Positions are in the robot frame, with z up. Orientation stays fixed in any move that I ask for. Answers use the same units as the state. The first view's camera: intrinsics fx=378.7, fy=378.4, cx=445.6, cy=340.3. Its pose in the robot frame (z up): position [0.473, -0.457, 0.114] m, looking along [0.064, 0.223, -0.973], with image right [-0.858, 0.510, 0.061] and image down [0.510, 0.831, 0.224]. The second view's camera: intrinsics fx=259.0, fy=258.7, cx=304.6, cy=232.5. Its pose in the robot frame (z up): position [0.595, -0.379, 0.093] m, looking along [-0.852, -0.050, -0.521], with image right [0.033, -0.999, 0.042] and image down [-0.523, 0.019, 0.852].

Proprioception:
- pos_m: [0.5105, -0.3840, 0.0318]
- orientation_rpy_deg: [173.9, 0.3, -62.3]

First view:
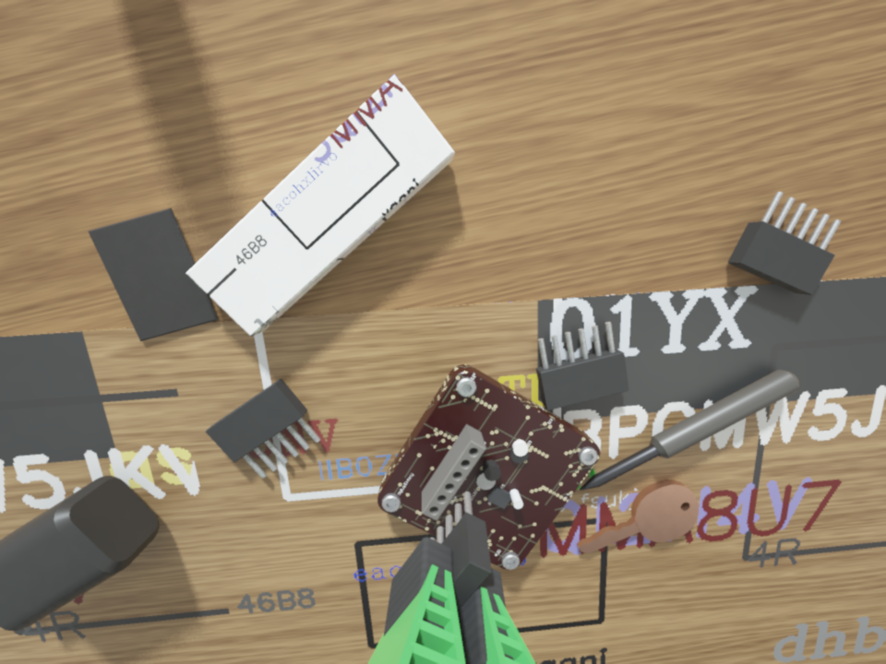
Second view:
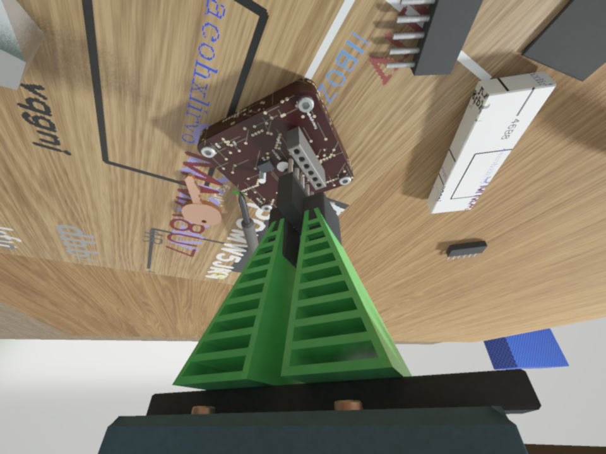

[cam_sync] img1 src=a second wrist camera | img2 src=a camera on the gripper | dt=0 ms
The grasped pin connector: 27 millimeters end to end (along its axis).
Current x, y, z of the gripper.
[0.5105, -0.3840, 0.0318]
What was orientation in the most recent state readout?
[173.9, 0.3, -62.3]
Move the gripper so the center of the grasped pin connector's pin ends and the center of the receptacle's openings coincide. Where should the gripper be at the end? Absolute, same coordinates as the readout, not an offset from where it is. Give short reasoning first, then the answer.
Now at [0.5105, -0.3840, 0.0318]
Move by [-0.0059, -0.0027, -0.0132]
x: 0.5105 - 0.0059 = 0.5046
y: -0.3840 - 0.0027 = -0.3867
z: 0.0318 - 0.0132 = 0.0186
Final answer: [0.5046, -0.3867, 0.0186]
